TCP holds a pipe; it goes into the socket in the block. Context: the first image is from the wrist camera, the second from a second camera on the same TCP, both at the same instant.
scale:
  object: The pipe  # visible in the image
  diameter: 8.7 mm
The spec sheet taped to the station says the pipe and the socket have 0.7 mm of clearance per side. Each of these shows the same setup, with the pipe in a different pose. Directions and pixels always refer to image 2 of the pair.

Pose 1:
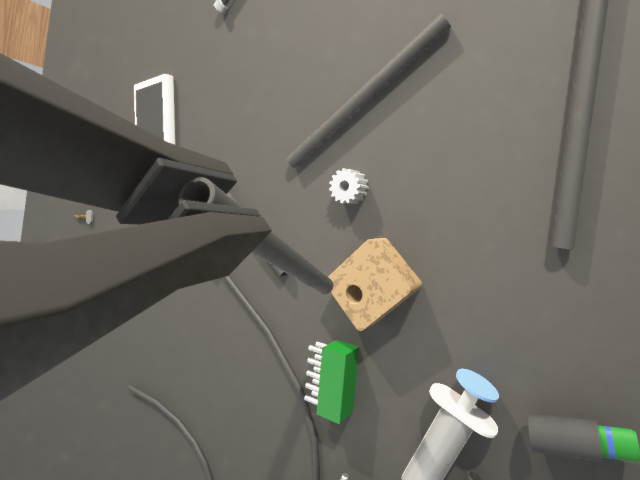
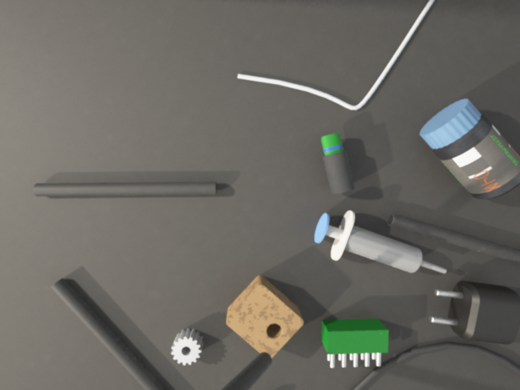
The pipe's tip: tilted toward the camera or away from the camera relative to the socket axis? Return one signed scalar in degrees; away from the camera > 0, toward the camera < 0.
18
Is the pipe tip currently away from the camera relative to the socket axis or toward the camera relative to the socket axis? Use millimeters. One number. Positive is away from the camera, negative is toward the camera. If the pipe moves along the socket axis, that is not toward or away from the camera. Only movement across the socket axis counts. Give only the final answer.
3.0
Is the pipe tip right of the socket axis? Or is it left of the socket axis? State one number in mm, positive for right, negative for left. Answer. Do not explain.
-8.1
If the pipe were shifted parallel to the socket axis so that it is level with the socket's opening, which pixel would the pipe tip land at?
(262, 337)
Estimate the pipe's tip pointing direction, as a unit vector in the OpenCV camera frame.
[0.31, 0.17, 0.93]

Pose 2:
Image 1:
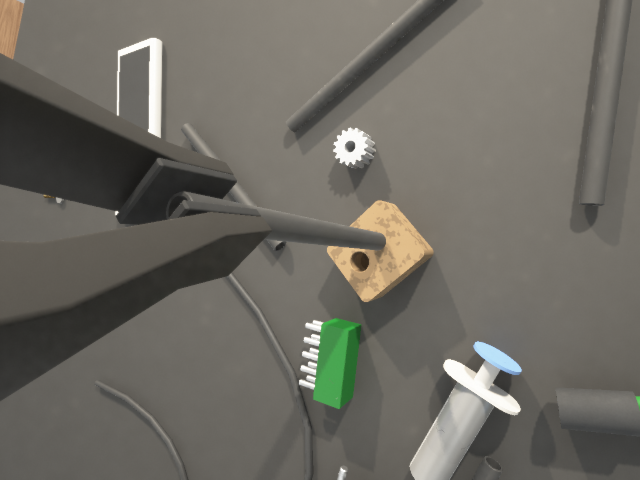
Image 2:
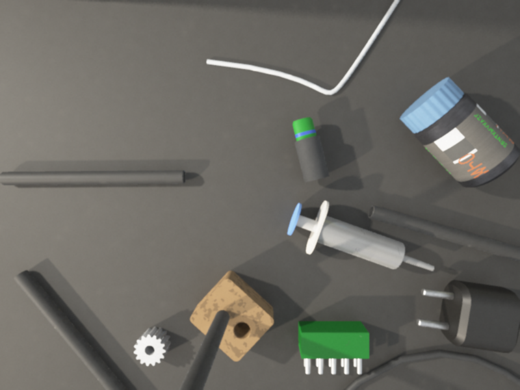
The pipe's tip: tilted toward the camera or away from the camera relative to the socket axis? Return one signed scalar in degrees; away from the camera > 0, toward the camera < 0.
-2
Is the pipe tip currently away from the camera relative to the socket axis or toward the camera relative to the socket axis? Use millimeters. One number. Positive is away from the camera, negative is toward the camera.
-6.0
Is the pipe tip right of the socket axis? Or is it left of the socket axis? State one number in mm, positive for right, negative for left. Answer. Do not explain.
-13.3
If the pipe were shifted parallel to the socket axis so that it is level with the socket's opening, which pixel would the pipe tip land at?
(223, 315)
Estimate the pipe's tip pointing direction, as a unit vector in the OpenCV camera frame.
[0.07, -0.05, 1.00]
